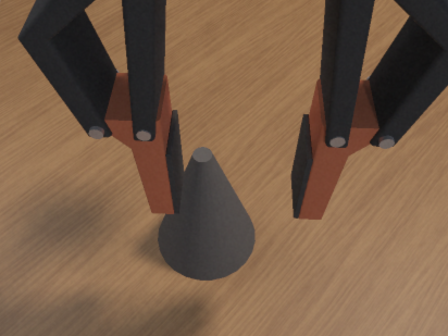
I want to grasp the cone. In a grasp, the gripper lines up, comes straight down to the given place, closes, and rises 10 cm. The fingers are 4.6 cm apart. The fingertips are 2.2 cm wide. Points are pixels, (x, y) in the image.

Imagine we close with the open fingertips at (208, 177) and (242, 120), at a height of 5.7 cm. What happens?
A finger hits the cone on the way in.
